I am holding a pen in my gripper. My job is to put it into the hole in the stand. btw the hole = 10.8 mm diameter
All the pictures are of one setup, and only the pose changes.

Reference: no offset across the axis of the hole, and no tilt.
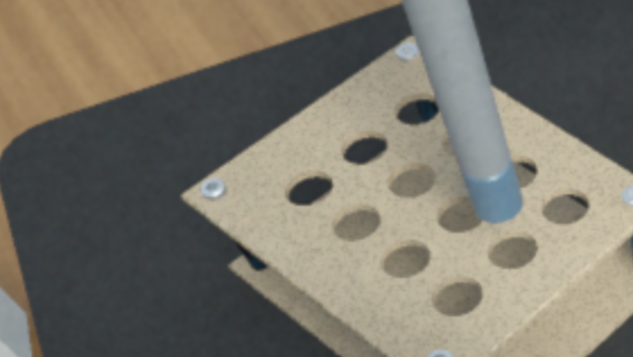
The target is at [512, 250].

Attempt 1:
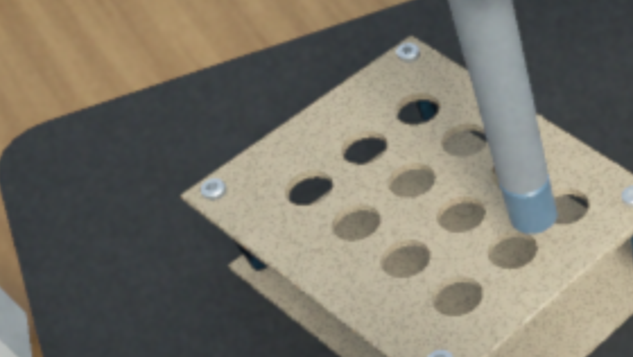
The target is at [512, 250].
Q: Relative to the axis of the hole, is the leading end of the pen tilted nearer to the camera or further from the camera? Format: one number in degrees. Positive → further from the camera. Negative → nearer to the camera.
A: 3
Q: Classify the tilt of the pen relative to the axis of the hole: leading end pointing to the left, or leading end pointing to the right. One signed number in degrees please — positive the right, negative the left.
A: -1
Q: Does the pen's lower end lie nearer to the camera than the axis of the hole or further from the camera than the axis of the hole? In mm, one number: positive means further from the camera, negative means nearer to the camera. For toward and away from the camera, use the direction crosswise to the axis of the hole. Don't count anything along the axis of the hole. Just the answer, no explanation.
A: 3.1
